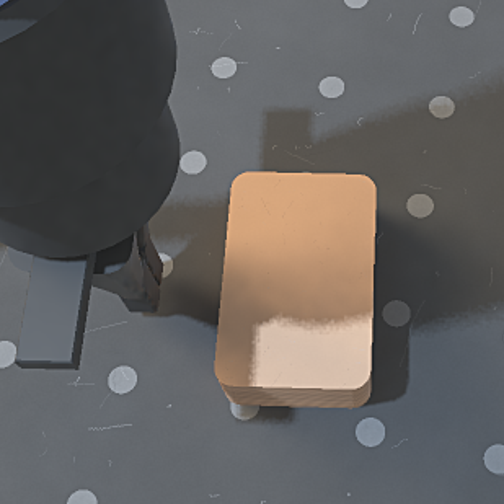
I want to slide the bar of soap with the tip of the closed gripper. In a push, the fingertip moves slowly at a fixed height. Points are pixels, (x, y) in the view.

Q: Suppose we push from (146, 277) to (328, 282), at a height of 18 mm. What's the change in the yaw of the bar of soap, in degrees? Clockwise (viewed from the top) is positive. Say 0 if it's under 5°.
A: 0
